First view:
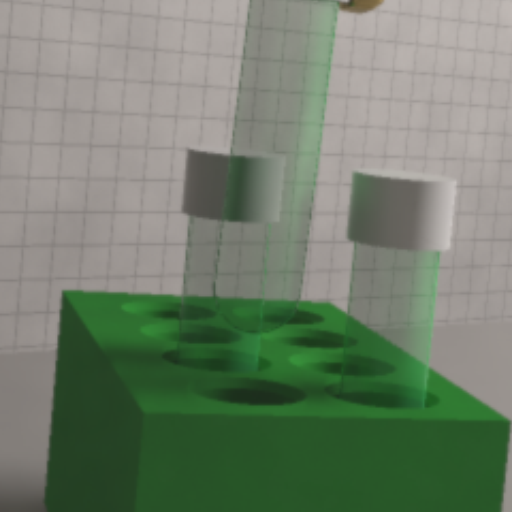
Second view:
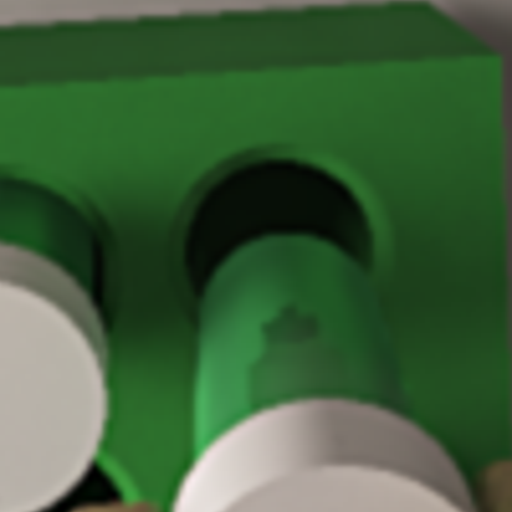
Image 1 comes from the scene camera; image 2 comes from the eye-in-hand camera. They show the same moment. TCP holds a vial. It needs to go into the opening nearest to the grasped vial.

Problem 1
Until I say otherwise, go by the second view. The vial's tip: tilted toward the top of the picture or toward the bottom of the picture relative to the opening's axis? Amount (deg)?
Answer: 0°
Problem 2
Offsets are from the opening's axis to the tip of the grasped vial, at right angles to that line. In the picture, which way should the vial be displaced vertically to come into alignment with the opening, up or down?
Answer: Up
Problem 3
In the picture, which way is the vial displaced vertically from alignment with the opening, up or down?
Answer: Down
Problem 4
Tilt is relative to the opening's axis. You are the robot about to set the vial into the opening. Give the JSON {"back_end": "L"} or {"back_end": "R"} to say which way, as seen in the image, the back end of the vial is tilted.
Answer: {"back_end": "L"}
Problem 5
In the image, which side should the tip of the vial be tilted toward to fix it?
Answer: Left
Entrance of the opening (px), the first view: [247, 390]
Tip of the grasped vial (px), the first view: [252, 332]
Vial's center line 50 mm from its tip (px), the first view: [284, 79]
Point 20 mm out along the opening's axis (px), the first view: [256, 289]
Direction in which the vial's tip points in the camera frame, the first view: [-0.13, 0.99, 0.07]
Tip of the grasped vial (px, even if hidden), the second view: [286, 303]
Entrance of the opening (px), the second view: [281, 256]
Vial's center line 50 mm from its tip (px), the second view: [312, 468]
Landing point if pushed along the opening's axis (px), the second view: [278, 277]
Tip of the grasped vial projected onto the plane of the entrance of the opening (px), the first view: [246, 388]
